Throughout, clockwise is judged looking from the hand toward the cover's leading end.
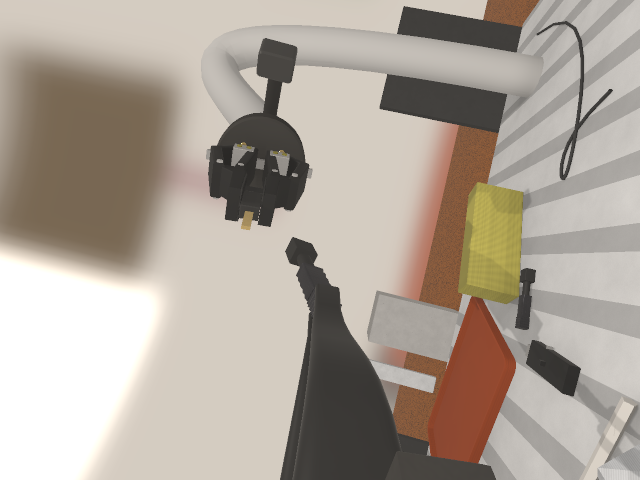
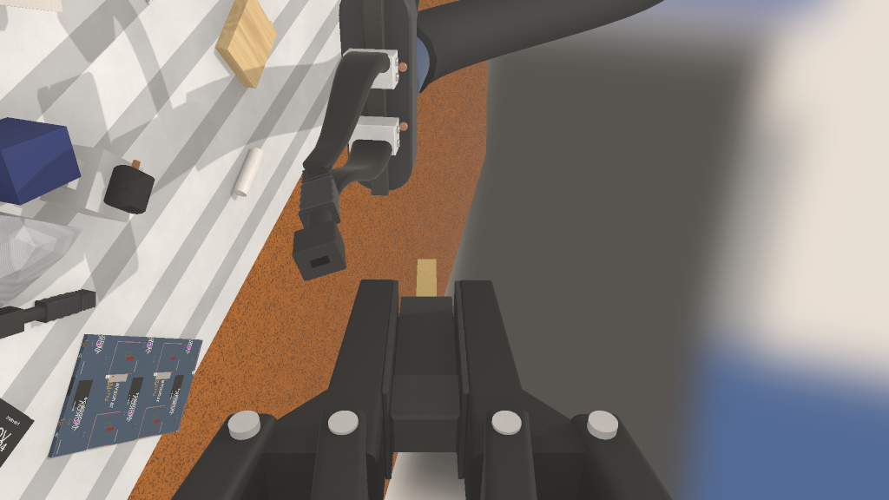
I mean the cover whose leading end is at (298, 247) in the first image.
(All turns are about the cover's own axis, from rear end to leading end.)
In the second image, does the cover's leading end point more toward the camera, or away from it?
Toward
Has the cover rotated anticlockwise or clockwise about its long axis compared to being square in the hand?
Clockwise
